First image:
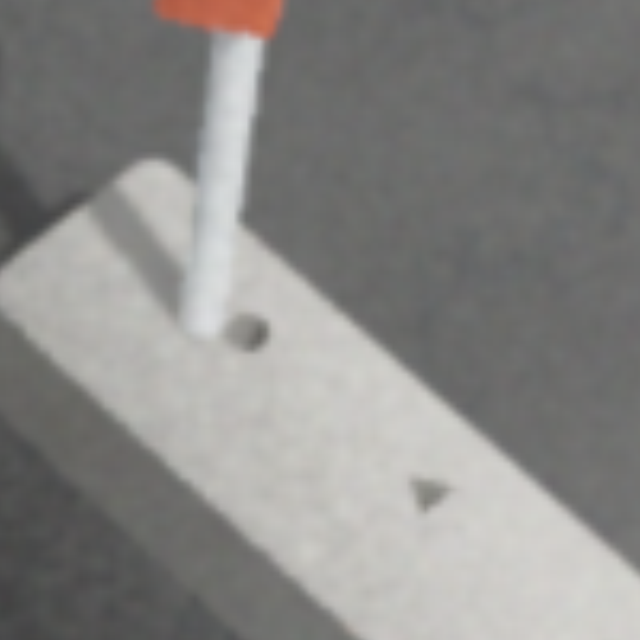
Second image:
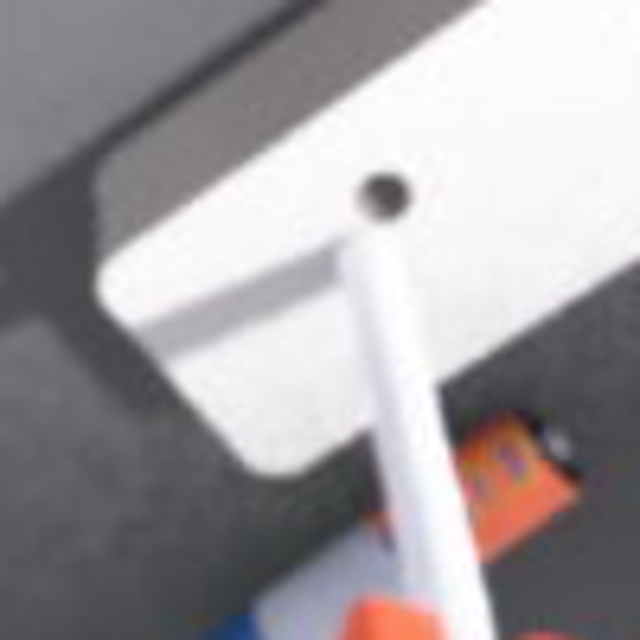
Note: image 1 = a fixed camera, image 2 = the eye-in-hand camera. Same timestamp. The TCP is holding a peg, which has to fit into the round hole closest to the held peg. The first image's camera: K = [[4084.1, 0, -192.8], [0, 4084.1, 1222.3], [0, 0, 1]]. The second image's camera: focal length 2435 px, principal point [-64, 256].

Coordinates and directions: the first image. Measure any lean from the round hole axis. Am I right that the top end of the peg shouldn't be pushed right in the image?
Yes

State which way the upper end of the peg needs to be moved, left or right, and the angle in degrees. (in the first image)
Left, 1.5 degrees

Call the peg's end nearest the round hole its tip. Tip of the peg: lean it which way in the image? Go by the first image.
Right

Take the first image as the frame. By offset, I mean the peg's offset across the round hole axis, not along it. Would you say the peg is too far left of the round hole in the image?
Yes

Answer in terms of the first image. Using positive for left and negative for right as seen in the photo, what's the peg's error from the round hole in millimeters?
+5 mm
